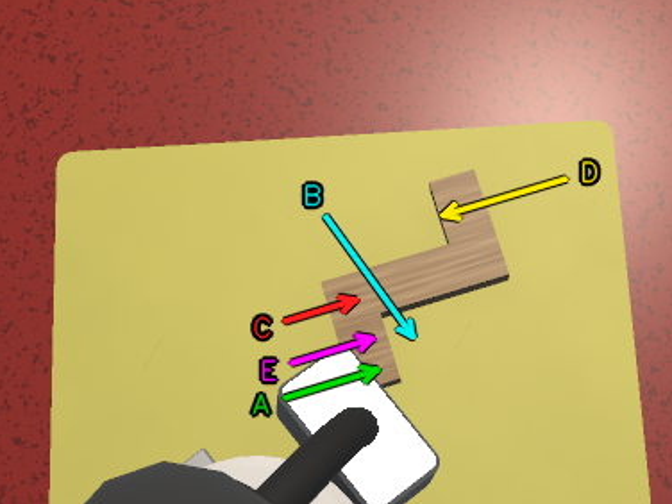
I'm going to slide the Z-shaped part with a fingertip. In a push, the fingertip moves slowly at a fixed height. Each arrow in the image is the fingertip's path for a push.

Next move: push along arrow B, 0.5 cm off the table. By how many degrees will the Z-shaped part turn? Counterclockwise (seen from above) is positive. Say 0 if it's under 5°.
40

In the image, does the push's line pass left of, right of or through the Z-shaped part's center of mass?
Left of it

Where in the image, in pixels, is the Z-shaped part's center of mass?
(415, 281)

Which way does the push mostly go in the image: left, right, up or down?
down

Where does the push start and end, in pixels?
From (325, 216) to (412, 336)
